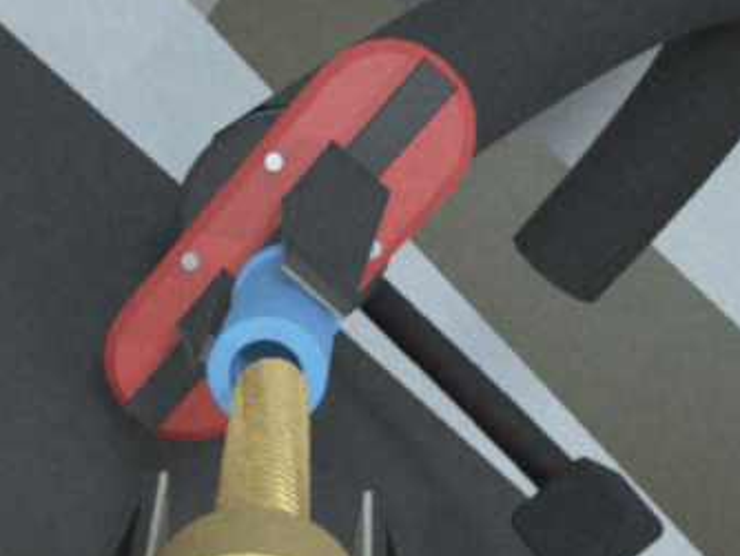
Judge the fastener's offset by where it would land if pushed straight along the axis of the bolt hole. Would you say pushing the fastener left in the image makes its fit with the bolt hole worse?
No

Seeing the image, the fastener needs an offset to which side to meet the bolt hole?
The left

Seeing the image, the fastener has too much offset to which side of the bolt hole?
The right

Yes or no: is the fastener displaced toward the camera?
Yes

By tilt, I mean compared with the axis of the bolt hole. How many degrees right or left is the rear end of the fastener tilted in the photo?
4° right.

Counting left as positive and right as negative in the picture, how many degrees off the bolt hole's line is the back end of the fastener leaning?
-4°
